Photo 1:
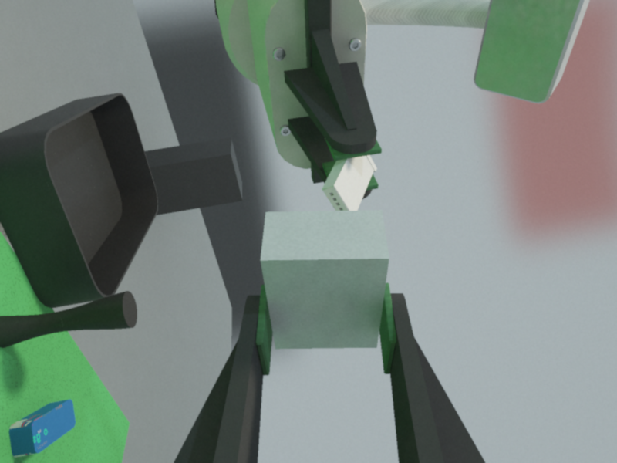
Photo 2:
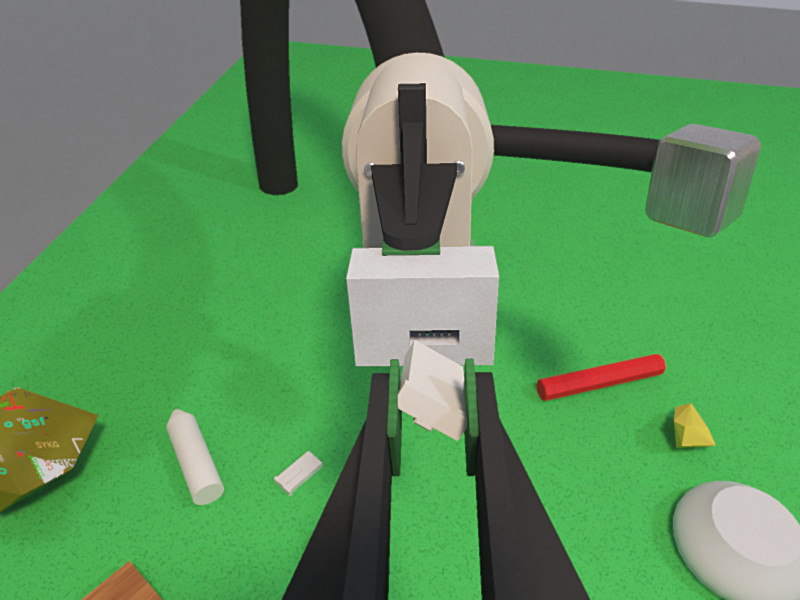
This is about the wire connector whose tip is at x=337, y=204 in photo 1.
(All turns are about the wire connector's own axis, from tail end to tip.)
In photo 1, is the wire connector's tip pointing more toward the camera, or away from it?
toward
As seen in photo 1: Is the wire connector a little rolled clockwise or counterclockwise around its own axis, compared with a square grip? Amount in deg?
counterclockwise, 31°
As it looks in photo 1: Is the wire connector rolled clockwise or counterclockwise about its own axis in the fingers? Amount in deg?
counterclockwise, 31°
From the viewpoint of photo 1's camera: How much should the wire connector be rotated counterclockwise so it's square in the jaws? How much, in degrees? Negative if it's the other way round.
-31
